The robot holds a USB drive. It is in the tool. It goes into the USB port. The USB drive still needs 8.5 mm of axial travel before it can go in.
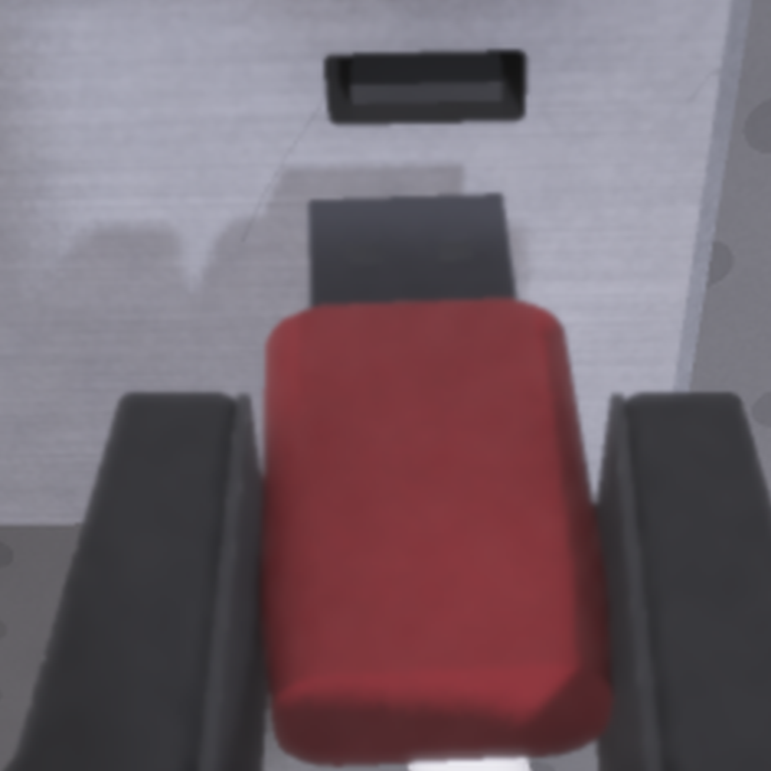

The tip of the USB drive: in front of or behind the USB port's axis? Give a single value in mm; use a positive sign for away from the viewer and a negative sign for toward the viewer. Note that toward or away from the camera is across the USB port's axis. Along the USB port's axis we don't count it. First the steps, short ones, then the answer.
Tip at [406, 224], USB port at [426, 88]
Gap along the axis ≈ 8.5 mm
Pushed straight in, it lands at [407, 138]
Its miss has a component of 49.8 px away from the viewer
Scale that way ≈ 13.4 px/mm
Offset = 49.8 / 13.4 = 3.7 mm
Answer: 3.7
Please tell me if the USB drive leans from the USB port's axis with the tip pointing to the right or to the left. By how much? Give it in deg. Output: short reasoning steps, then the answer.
Tip at [406, 224]
30 mm back along its center line: [433, 596]
If it were straight, that would be at [400, 616]
The difference has a component of 32.3 px to the right
At about 19.89 px/mm, that's 32.3 / 19.89 = 1.6 mm
Its tail end leans asin(1.6 / 30) = 3° that way, so its tip points to the left
Answer: left, 3°
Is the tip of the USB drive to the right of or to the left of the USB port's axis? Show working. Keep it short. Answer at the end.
Tip at [406, 224], USB port at [426, 88]
Gap along the axis ≈ 8.5 mm
Pushed straight in, it lands at [407, 138]
Its miss has a component of 18.1 px to the left
Scale that way ≈ 15.57 px/mm
Offset = 18.1 / 15.57 = 1.2 mm
Answer: left
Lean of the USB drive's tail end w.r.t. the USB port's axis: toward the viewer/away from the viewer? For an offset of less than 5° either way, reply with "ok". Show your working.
Tip at [406, 224]
30 mm back along its center line: [433, 596]
If it were straight, that would be at [400, 616]
The difference has a component of 19.0 px toward the viewer
At about 11.76 px/mm, that's 19.0 / 11.76 = 1.6 mm
Its tail end leans asin(1.6 / 30) = 3° that way, so its tip points away from the viewer
Answer: ok
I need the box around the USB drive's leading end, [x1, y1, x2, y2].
[307, 190, 504, 257]
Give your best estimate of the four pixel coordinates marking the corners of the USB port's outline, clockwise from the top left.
[321, 53], [528, 48], [526, 121], [328, 126]
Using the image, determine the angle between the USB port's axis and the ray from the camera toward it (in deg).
35°
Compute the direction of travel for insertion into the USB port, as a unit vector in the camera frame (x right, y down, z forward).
[0.00, -0.82, 0.57]
